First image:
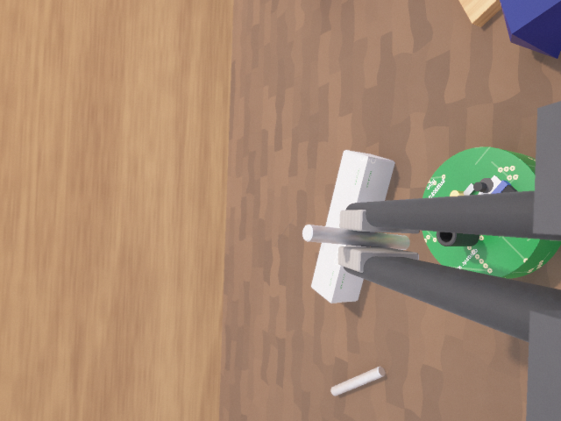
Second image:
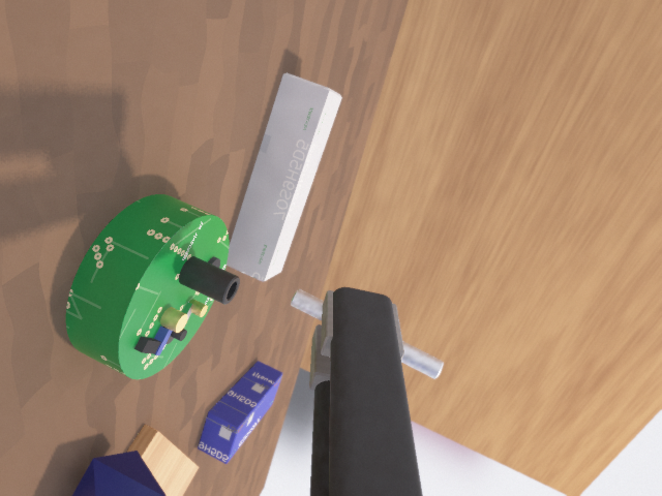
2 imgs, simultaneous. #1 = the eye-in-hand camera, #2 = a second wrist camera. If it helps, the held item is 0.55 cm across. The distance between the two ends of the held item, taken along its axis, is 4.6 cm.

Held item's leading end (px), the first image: [404, 242]
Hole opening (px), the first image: [445, 234]
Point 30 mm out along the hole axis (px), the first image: [391, 233]
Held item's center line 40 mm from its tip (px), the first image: [321, 234]
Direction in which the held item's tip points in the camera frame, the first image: [0.84, 0.11, 0.53]
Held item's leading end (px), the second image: [294, 296]
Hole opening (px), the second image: [232, 290]
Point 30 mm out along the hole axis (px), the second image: [324, 333]
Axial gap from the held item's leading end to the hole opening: 17.4 mm
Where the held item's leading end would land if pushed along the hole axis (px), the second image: [242, 273]
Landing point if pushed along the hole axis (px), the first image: [434, 243]

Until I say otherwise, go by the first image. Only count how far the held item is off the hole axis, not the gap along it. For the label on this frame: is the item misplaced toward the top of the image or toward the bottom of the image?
Bottom

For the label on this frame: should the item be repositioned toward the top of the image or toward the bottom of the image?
Top

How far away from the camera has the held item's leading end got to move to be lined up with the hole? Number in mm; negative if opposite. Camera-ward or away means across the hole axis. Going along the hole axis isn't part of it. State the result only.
-5.1

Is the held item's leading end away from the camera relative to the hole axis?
Yes

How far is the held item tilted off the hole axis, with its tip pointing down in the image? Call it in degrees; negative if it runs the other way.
3.6

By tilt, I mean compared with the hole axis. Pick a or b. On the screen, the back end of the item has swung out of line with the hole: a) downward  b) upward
b

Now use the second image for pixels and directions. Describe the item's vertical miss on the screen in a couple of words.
Too far up

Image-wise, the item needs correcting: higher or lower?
Lower
